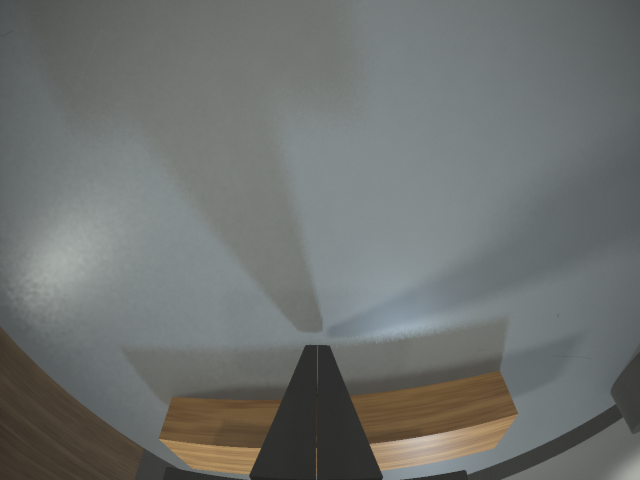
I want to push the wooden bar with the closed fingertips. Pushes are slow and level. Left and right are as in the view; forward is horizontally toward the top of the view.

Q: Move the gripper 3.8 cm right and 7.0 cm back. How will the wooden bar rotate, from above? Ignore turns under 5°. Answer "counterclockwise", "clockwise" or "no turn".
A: clockwise
